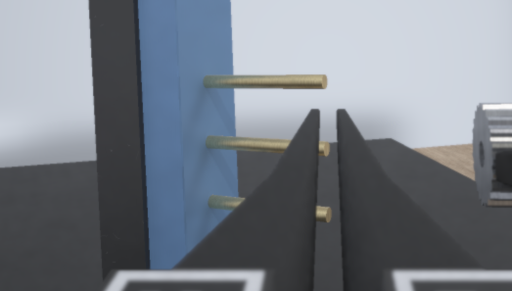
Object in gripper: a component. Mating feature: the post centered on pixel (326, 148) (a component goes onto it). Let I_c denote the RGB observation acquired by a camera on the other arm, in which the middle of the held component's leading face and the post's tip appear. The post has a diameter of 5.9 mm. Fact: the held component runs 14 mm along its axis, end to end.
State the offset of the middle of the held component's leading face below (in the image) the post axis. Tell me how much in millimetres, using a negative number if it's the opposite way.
-1.1
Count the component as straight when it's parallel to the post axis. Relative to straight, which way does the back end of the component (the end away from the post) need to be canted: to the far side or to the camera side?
Camera side
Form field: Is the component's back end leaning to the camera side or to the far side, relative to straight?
The back end leans 16° to the far side.
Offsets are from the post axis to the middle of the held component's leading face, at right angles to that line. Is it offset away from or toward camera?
Toward
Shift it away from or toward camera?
Away
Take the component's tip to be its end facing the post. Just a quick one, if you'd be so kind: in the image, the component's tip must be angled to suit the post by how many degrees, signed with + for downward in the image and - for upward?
-3°
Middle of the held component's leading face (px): x=481, y=154
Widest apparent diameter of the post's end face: 15 px
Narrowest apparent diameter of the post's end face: 6 px
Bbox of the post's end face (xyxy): [323, 141, 329, 156]
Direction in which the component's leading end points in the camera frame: [-0.99, 0.01, 0.11]
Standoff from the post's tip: 66.2 mm
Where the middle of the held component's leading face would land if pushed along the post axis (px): x=240, y=140
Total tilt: 17°
